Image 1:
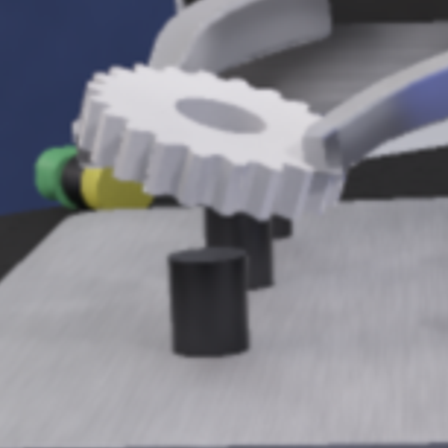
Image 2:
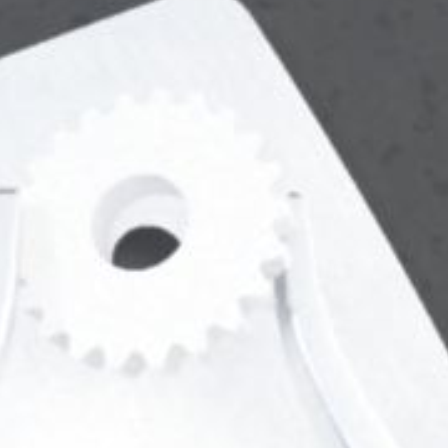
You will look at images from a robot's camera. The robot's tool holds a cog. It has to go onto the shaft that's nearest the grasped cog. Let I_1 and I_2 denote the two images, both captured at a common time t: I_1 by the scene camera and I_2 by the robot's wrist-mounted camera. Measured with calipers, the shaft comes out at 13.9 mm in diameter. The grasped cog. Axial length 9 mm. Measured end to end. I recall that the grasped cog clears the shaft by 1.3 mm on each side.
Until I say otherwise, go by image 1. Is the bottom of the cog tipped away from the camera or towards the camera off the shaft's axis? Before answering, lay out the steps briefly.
If it were straight, the cog would be seen about 82° from end-on
It's seen about 71° from end-on
Its top leans 82 - 71 = 11° towards the camera, so its bottom points away from the camera
Answer: Away
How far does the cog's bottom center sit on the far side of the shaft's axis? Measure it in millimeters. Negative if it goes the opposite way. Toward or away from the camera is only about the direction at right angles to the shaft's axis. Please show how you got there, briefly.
Image 1: bottom at [208, 163], shaft at [206, 254]
Image 2: bottom at [155, 240], shaft at [149, 260]
Let g be the gap along the axis, d the offset away from image 1's camera, and s the offset to the right in image 1
s ≈ 1.0 mm
In image 1 it looks 15.7 mm out along the axis: 0.98 g + 0.18 d = 15.7
In image 2 it looks 3.3 mm out along the axis: 0.32 g - 0.69 d - 0.65 s = 3.3
Solving: g = 15.7 mm, d = 1.6 mm
Answer: 1.6
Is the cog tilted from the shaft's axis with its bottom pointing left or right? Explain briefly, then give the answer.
Bottom at [208, 163]
10 mm back along its center line: [222, 109]
If it were straight, that would be at [205, 105]
The difference has a component of 16.6 px right
At about 5.86 px/mm, that's 16.6 / 5.86 = 2.8 mm
Its top leans asin(2.8 / 10) = 16° that way, so its bottom points left
Answer: Left
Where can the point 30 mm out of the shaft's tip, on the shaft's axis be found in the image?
[199, 81]
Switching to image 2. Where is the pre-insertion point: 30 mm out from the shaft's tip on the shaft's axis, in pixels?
[162, 197]
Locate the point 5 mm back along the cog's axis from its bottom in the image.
[146, 230]
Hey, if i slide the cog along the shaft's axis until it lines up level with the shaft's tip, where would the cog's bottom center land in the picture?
[149, 269]
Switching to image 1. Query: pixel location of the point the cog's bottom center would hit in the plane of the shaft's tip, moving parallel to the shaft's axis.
[212, 252]
